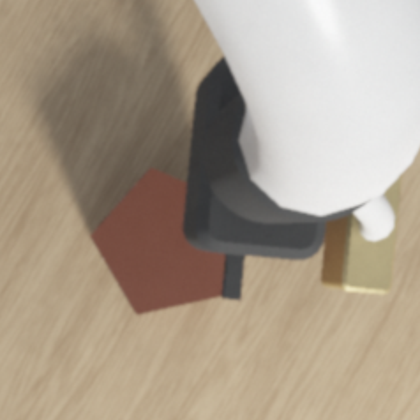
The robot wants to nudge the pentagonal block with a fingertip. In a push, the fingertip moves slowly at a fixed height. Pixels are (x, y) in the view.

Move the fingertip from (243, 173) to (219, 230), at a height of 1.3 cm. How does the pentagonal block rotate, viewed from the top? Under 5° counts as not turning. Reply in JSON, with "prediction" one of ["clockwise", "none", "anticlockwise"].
{"prediction": "clockwise"}
